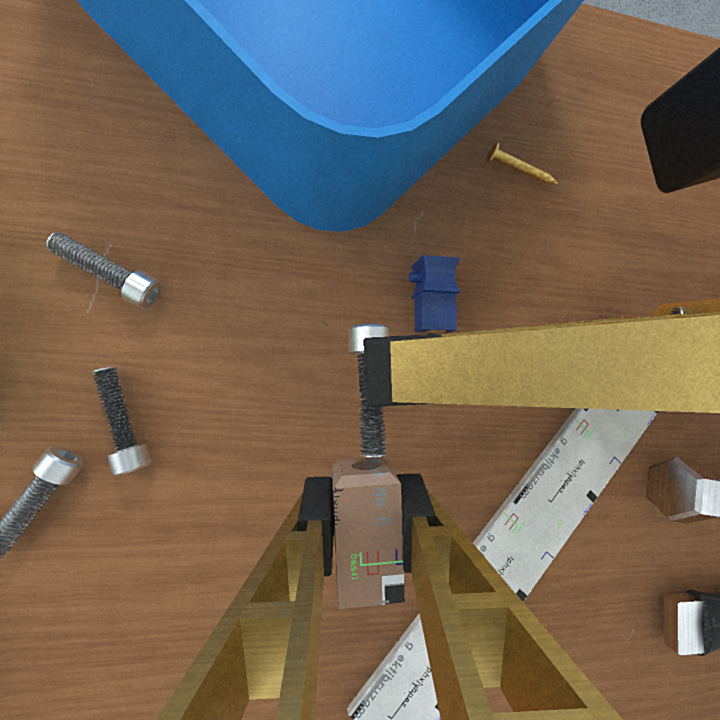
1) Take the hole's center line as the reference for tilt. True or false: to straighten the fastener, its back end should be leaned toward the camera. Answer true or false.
true
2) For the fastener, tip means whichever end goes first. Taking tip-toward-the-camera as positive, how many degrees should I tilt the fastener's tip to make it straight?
-6 degrees
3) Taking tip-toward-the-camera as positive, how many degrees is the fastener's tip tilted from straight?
6 degrees
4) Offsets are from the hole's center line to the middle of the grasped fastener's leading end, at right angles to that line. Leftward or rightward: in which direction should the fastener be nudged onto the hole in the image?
Leftward
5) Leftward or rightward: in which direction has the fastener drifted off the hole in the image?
Rightward
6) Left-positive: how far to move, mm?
2.3 mm
